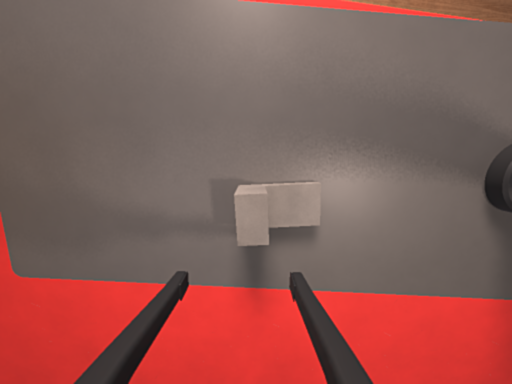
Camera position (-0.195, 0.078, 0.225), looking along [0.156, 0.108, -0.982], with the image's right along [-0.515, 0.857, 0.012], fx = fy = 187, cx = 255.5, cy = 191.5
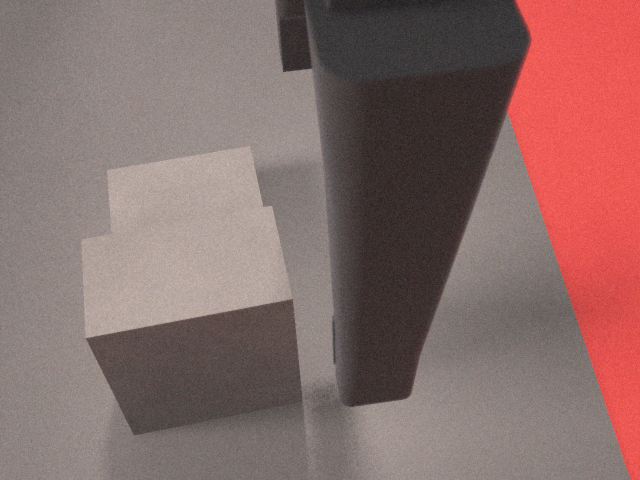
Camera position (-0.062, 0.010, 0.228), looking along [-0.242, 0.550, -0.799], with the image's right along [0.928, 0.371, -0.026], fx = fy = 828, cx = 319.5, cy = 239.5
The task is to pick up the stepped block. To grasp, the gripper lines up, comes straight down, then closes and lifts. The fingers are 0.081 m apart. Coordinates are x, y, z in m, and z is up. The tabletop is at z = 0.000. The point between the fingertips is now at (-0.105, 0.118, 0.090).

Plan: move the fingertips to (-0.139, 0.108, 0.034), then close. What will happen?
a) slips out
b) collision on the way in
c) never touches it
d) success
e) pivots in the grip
d

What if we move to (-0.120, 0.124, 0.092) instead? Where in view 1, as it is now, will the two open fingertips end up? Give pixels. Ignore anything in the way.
(203, 269) and (307, 270)

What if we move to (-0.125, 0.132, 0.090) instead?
(216, 268) and (317, 269)

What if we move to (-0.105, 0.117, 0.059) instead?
(198, 257) and (282, 258)

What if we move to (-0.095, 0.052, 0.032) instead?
(147, 223) and (222, 224)
